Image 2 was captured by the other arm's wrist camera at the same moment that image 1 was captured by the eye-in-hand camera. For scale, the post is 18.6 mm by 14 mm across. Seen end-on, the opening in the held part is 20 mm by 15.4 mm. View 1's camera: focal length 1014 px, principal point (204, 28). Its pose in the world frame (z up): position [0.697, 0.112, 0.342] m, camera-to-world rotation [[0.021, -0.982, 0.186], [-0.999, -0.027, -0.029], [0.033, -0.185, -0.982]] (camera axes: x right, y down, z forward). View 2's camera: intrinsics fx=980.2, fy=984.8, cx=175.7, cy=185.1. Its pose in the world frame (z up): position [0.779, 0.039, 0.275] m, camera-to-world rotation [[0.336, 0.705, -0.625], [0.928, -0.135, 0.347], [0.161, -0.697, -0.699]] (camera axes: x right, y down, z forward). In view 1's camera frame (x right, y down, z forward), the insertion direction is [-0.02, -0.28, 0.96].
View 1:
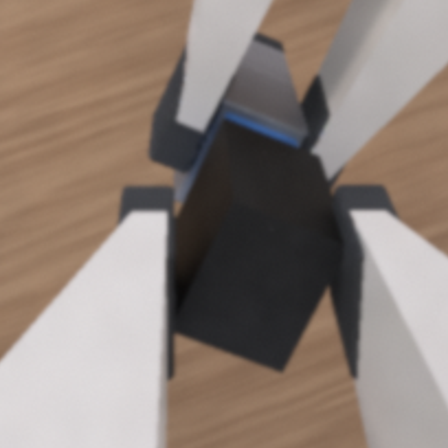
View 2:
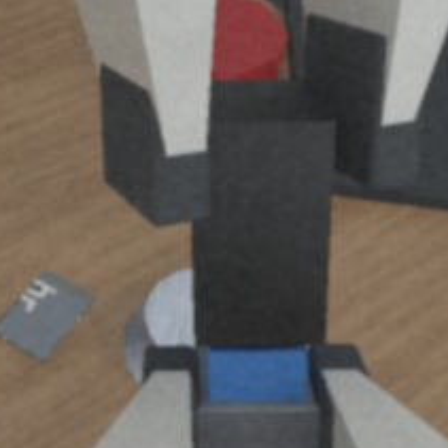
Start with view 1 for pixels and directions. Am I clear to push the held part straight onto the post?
Yes. It's lined up and straight, so slide it straight on.
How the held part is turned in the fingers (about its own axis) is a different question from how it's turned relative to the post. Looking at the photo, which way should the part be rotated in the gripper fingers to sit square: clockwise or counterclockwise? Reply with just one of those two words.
counterclockwise
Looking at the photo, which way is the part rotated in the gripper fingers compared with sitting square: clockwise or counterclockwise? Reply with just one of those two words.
clockwise
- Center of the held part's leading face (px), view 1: (244, 191)
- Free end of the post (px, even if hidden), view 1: (243, 187)
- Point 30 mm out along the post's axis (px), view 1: (254, 273)
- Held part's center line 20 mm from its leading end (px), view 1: (252, 246)
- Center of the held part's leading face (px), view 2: (254, 309)
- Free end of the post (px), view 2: (253, 321)
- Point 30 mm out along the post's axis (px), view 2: (257, 132)
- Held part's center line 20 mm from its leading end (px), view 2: (255, 184)
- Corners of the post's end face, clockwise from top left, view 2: (206, 294), (292, 293), (307, 351), (209, 351)
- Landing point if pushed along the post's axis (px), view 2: (253, 321)
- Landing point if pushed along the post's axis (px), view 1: (244, 186)
